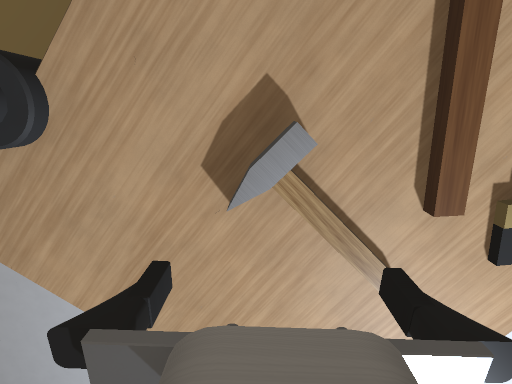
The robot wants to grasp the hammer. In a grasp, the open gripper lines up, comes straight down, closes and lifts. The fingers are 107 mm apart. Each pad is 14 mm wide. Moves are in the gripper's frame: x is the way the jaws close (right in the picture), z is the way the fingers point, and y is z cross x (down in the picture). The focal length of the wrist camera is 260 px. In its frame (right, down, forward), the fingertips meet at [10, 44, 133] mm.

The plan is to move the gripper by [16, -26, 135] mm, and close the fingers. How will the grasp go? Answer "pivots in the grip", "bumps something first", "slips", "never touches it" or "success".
success
